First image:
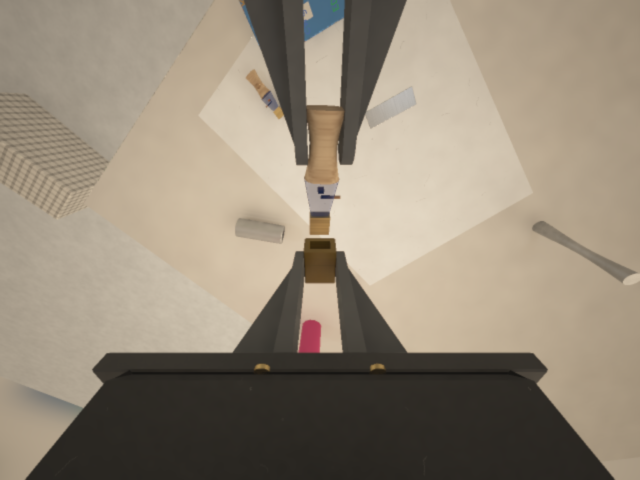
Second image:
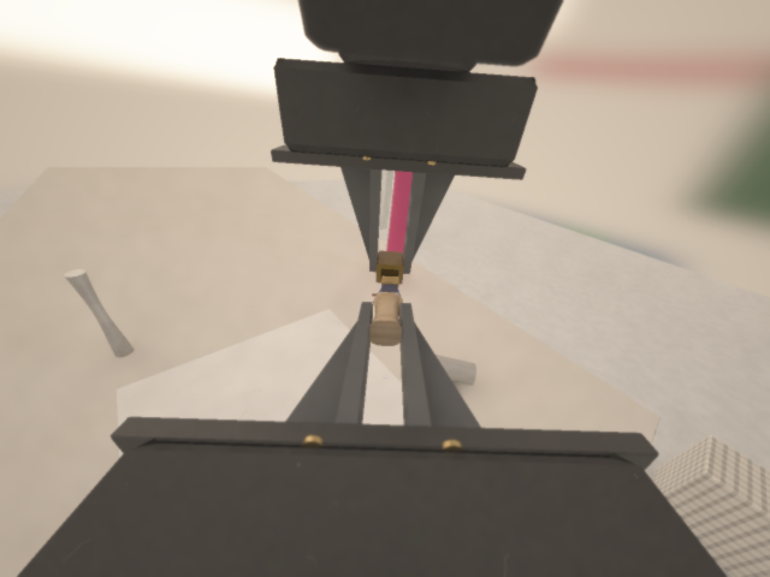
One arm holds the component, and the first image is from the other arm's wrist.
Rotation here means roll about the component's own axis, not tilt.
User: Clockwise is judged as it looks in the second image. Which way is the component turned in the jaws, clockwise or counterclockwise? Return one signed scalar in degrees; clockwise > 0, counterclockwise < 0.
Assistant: 0
